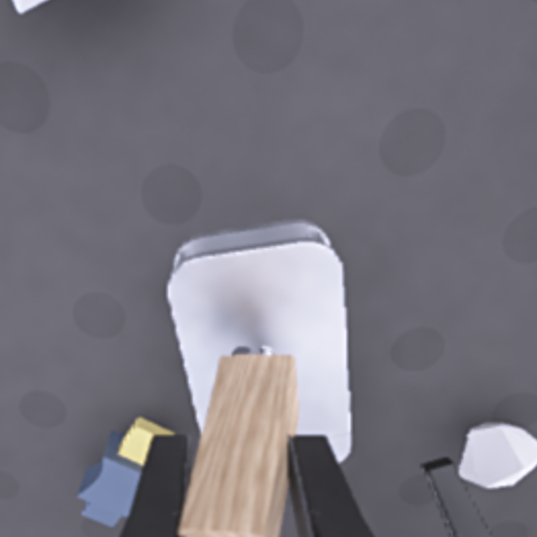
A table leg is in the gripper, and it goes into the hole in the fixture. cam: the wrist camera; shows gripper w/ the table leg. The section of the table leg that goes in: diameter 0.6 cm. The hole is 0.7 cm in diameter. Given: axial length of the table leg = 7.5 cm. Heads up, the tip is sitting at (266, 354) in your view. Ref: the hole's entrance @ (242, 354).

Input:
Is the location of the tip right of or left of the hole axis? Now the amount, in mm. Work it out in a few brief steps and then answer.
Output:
Tip at (266, 354), hole at (242, 354)
Gap along the axis ≈ 0.6 mm
Pushed straight in, it lands at (266, 353)
Its miss has a component of 24.0 px right
Scale that way ≈ 3.02 px/mm
Offset = 24.0 / 3.02 = 7.9 mm
So: 7.9 mm right
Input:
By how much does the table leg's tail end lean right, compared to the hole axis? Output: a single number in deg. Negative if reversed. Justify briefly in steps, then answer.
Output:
Tip at (266, 354)
50 mm back along its center line: (244, 464)
If it were straight, that would be at (281, 471)
The difference has a component of 36.1 px left
At about 4.25 px/mm, that's 36.1 / 4.25 = 8.5 mm
Its tail end leans asin(8.5 / 50) = 10° that way, so its tip points right
So: -10
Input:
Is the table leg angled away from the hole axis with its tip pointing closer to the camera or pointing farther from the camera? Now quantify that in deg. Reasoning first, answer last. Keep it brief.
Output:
If it were straight, the table leg would be seen about 34° from end-on
It's seen about 32° from end-on
Its tail end leans 34 - 32 = 2° closer to the camera, so its tip points farther from the camera
So: 2 degrees farther
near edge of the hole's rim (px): (241, 345)
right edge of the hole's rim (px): (252, 353)
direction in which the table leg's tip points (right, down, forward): [0.21, -0.43, 0.88]
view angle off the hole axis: 33 degrees
